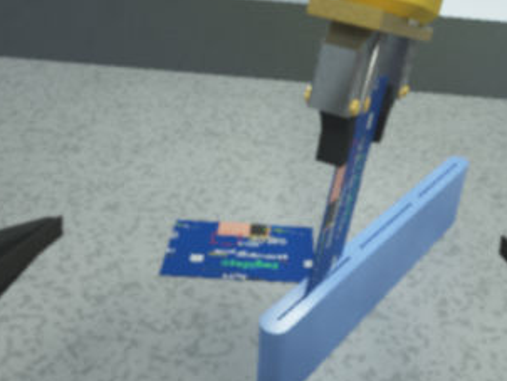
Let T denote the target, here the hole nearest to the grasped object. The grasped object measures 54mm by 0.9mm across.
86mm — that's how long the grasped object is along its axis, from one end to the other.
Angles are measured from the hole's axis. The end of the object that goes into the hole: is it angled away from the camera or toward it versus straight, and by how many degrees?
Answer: Toward the camera, 14.5°

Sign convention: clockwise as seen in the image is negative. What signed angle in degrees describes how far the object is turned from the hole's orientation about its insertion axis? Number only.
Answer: 14.5

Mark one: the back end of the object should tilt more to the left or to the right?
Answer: left

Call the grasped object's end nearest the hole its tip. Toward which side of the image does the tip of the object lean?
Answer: Left

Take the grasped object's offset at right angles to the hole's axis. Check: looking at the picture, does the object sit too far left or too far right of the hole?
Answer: Too far right
